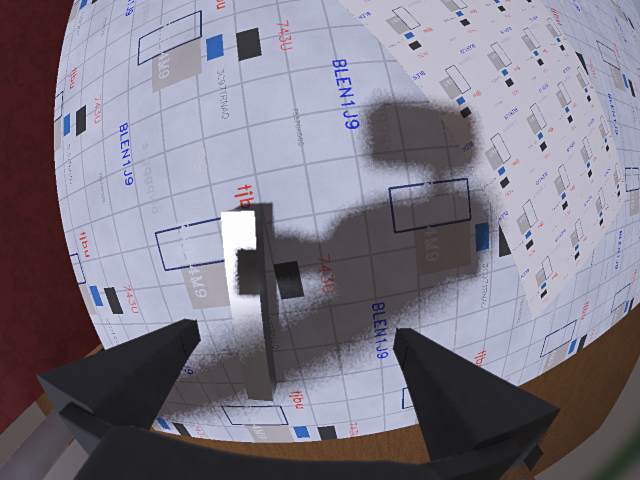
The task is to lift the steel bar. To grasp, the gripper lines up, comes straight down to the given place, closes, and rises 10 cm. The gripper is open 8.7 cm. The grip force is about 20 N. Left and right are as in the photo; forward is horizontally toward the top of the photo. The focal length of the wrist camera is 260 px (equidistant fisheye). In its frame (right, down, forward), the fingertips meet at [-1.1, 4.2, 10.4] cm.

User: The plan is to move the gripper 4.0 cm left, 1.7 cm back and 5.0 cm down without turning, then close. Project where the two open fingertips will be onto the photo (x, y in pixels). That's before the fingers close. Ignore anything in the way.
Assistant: [181, 309] and [307, 319]

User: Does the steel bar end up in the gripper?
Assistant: Yes
